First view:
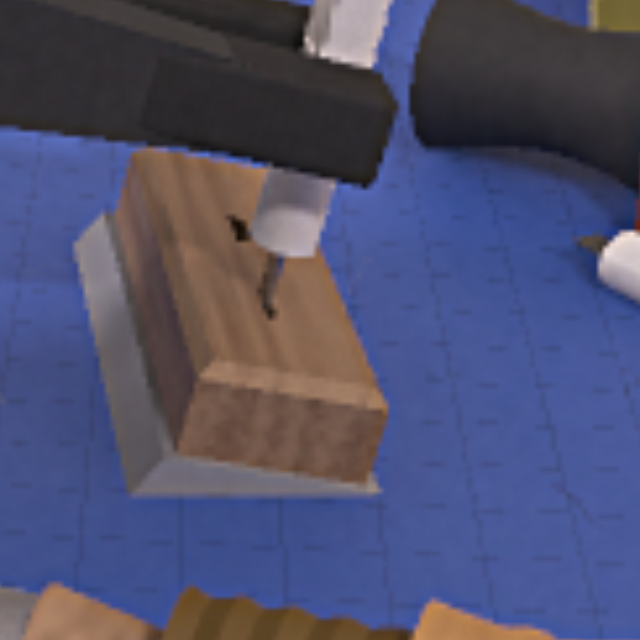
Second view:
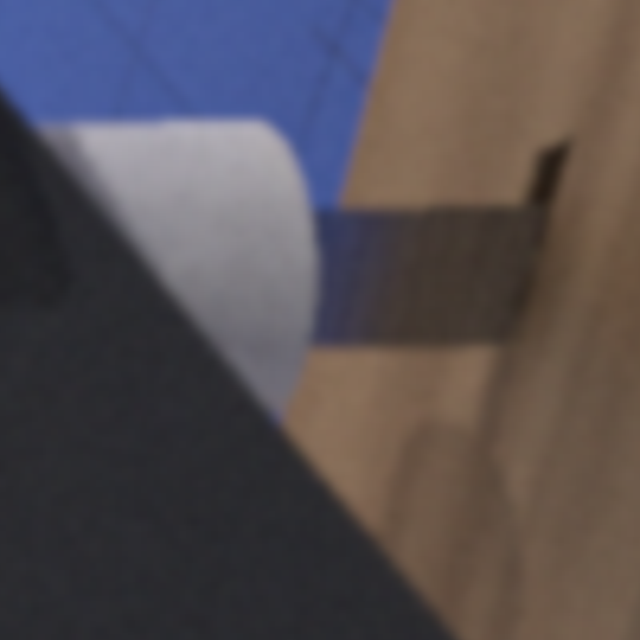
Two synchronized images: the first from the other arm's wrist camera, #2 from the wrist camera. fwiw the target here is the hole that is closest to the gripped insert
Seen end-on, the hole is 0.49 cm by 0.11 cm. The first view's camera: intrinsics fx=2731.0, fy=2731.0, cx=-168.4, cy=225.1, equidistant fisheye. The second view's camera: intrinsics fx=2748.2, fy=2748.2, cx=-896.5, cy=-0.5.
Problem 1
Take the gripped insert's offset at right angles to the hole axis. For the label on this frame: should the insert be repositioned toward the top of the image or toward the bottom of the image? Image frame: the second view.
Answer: Top
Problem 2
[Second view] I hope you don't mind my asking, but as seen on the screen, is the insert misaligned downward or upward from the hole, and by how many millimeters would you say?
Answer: Downward, 1 mm
